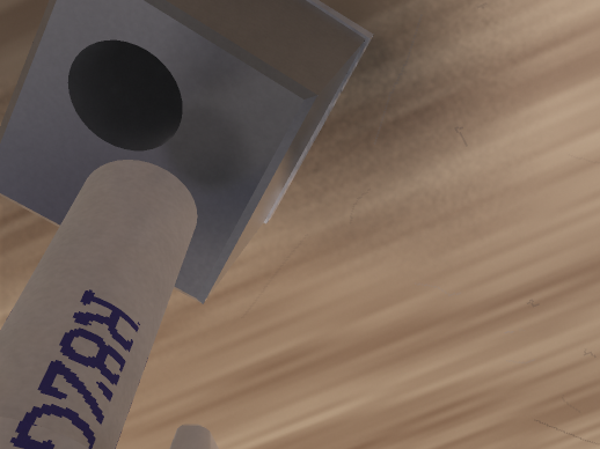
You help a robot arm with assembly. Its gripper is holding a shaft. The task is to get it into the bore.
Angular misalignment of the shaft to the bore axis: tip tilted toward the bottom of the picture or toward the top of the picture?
Up
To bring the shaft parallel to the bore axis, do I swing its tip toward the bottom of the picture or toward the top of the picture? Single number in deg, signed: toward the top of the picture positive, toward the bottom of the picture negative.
-8
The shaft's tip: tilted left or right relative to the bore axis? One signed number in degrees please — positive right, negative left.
-8
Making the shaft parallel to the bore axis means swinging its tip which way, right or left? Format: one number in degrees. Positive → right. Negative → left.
+8
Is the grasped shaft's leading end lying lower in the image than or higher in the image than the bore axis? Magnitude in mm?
11.4 mm lower
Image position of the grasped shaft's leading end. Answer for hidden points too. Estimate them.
(142, 203)
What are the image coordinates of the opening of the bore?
(125, 97)
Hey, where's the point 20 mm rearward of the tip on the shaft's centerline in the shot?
(105, 284)
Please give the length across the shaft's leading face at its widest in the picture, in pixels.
97
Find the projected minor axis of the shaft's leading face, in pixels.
73
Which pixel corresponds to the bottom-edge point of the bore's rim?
(138, 150)
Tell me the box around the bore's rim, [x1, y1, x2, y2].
[68, 40, 182, 150]
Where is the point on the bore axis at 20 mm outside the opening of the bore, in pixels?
(60, 142)
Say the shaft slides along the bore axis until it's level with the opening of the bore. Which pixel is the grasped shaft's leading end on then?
(174, 173)
